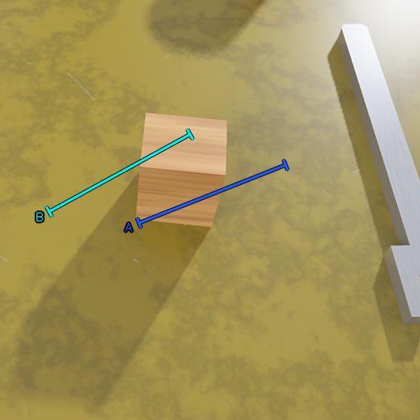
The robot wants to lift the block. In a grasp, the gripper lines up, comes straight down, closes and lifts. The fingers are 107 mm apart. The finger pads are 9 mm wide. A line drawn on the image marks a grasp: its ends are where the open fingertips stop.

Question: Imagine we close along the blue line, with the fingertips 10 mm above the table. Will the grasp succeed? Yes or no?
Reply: No
